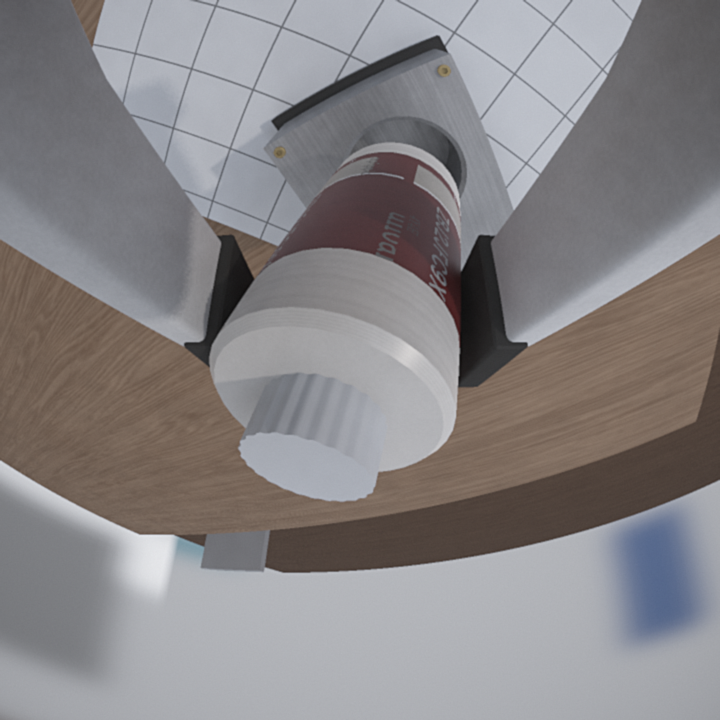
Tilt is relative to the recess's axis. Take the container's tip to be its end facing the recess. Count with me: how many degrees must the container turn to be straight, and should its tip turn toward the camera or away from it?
3 degrees, toward the camera.
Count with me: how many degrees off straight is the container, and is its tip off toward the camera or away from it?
3 degrees, away from the camera.
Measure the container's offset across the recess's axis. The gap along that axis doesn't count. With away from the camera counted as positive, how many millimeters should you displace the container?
1.1 mm
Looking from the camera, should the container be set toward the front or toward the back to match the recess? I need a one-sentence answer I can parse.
It should be set toward the back.
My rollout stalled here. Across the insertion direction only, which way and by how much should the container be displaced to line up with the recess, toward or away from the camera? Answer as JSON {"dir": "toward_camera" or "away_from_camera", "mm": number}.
{"dir": "away_from_camera", "mm": 1.1}
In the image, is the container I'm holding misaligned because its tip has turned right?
Yes
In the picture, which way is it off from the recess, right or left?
left
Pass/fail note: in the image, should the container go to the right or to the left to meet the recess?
To the right
